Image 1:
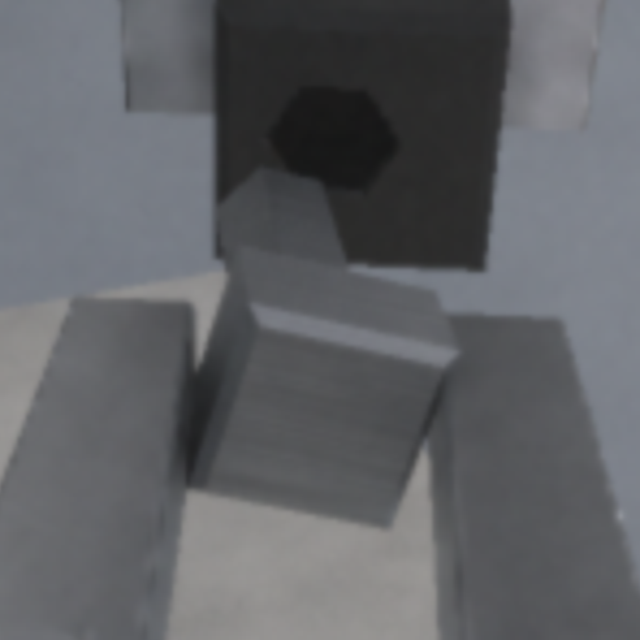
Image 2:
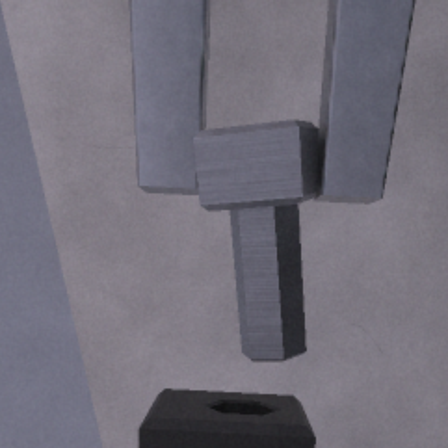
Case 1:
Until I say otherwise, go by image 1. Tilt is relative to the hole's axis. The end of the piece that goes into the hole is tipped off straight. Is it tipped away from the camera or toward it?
away

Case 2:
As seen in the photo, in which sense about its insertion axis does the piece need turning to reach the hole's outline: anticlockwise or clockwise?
anticlockwise

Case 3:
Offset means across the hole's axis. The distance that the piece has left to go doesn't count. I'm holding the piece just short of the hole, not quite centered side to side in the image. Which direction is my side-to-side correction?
Rightward.

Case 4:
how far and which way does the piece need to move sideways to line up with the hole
4.7 mm right

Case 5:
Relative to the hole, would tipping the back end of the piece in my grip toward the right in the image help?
No

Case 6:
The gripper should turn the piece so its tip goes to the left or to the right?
So the tip goes to the right.

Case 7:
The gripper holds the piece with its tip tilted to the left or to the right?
The tip is tilted to the left.

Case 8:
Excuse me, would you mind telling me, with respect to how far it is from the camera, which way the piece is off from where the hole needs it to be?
Too far from the camera
